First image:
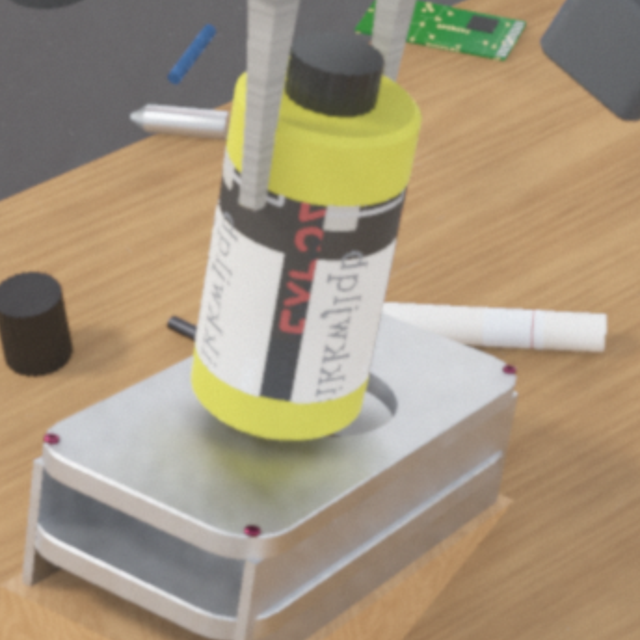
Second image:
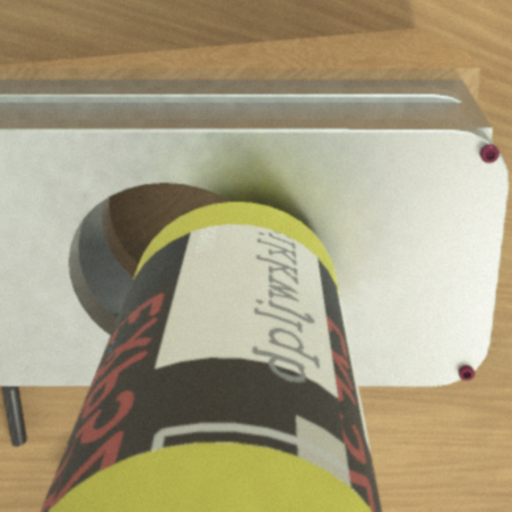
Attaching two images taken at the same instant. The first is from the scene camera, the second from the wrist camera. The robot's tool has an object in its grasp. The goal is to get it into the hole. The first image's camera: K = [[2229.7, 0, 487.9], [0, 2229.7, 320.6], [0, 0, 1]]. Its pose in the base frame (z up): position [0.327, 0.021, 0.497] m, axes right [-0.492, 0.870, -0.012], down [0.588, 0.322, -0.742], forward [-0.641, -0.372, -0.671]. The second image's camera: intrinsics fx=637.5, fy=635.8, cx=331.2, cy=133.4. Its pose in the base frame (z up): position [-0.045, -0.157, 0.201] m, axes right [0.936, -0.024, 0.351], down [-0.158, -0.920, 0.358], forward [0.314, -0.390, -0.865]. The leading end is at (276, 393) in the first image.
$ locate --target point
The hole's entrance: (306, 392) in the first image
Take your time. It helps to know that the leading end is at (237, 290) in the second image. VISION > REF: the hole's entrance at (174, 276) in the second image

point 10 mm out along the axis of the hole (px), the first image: (311, 360)
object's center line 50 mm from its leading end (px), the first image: (304, 236)
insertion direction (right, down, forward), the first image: [-0.17, 0.90, 0.41]
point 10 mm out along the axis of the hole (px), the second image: (164, 301)
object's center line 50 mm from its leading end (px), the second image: (222, 452)
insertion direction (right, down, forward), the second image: [0.00, -0.38, 0.92]
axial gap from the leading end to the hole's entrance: 5.4 mm
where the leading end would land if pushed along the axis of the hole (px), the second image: (240, 276)
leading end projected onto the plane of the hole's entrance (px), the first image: (273, 410)

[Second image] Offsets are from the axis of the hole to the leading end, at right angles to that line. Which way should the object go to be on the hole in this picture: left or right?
left

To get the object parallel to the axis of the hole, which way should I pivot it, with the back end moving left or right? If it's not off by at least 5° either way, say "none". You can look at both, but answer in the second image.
none

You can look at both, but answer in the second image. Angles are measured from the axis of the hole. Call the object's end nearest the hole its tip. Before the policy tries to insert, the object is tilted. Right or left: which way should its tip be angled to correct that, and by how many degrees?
Right, 3 degrees

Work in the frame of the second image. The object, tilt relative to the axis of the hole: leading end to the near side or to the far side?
far side

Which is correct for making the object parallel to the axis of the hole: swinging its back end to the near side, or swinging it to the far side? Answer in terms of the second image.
far side
